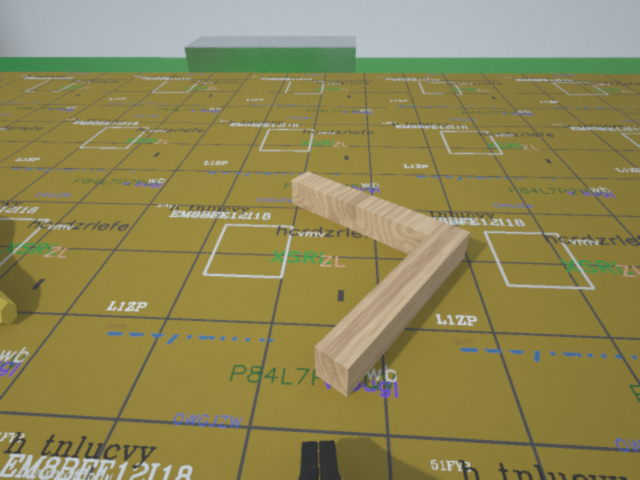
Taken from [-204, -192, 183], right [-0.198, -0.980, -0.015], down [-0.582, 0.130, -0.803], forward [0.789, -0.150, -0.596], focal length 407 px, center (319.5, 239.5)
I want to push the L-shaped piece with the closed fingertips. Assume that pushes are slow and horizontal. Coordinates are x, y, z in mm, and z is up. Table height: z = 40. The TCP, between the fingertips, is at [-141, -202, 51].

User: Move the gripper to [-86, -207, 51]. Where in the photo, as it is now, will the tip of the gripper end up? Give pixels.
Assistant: [304, 323]

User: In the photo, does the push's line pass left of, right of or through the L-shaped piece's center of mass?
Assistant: Left of it

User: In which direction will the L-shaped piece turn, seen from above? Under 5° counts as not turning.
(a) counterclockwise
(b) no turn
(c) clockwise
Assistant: c
